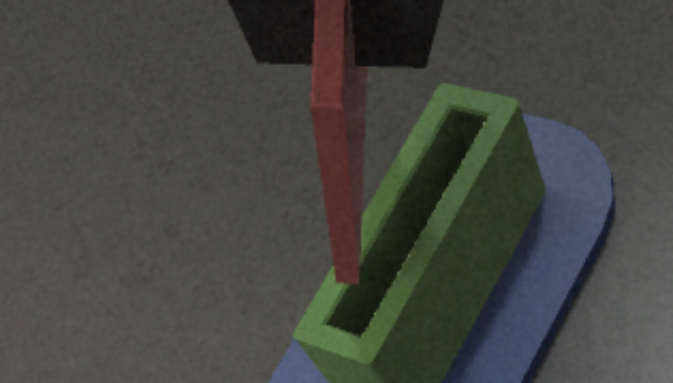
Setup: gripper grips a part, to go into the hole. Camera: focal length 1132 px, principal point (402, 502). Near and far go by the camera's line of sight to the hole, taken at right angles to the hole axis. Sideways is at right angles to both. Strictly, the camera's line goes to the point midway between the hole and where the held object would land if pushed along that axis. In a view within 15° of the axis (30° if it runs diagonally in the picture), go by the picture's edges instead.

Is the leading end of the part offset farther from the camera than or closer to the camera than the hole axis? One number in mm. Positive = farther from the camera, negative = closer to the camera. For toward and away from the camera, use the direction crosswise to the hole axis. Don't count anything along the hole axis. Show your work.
Bottom at (352, 160), hole at (407, 217)
Gap along the axis ≈ 7.0 mm
Pushed straight in, it lands at (377, 206)
Its miss has a component of 23.3 px farther from the camera
Scale that way ≈ 7.88 px/mm
Offset = 23.3 / 7.88 = 3.0 mm
Answer: +3.0

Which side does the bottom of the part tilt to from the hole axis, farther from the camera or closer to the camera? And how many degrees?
farther, 20°

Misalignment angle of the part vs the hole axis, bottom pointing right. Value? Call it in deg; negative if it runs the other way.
-11

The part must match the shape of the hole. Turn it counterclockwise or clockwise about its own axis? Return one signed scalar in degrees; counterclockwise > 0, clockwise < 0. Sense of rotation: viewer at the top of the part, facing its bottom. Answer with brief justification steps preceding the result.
Across its bottom, its midline runs from (341, 160) to (364, 161)
Matched to the hole, that would run from (342, 155) to (362, 165)
So it's rolled about 26° counterclockwise
Answer: -26
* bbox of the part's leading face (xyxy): [336, 41, 368, 284]
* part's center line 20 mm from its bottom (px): (342, 38)
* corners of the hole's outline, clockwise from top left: (450, 106), (486, 114), (360, 334), (324, 322)
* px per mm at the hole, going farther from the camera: 8.0
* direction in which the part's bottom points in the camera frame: [-0.01, 0.16, 0.99]
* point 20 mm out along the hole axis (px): (332, 68)
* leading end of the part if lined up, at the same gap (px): (383, 170)
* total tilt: 23°
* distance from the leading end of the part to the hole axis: 3.6 mm
